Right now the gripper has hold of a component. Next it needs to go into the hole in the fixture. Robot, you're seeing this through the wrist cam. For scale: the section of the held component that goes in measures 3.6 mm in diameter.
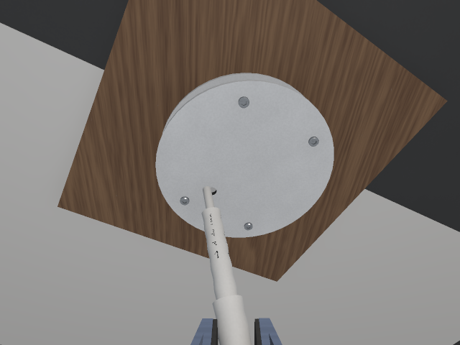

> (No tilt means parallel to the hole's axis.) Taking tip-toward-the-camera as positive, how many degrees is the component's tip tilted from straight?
19 degrees

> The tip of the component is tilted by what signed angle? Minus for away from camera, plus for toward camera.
+19°

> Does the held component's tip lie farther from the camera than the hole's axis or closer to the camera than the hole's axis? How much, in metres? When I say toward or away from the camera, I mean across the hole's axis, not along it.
0.0029 m closer

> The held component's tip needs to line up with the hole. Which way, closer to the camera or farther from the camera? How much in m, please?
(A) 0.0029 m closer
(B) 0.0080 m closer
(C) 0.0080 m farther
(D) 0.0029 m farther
D

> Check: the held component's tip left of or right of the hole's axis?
Left

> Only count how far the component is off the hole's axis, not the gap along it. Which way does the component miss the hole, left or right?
left

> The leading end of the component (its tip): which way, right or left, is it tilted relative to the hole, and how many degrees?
Left, 8°

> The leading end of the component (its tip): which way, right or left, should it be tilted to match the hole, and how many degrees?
Right, 8°

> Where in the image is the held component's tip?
(206, 188)

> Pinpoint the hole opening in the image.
(212, 191)

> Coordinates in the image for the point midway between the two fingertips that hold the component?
(236, 331)

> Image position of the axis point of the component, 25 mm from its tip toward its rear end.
(216, 241)

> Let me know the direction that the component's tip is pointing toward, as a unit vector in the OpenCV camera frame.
[-0.20, -0.75, 0.63]

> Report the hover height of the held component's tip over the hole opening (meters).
0.0023

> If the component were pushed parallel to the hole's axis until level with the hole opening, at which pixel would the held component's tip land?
(206, 185)
